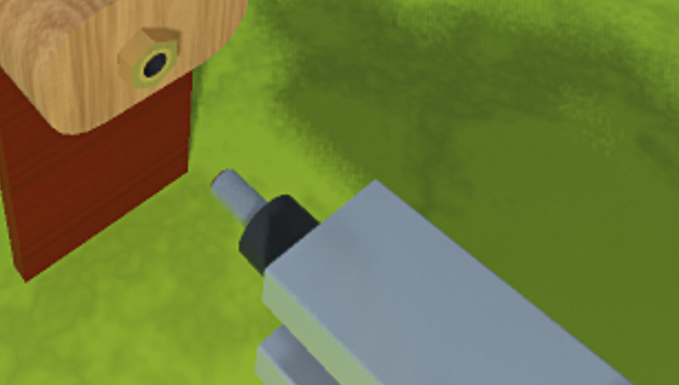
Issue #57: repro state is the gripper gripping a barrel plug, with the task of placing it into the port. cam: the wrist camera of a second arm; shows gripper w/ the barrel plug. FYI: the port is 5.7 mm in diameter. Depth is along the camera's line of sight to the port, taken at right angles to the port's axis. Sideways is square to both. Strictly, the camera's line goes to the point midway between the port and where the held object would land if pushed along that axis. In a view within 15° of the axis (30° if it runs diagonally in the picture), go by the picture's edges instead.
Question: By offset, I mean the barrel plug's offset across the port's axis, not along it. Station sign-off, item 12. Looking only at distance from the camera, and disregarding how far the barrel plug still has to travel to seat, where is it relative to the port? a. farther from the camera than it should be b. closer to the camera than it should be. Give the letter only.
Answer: b

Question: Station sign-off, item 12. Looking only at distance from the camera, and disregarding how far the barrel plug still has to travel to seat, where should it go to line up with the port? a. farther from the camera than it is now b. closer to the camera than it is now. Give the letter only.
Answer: a

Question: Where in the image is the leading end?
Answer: (219, 179)

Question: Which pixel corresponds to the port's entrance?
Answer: (155, 65)

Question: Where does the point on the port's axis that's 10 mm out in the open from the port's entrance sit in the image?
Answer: (188, 97)

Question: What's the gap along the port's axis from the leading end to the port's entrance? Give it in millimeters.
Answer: 27.2 mm

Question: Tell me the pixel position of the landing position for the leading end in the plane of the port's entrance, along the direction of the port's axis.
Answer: (122, 79)
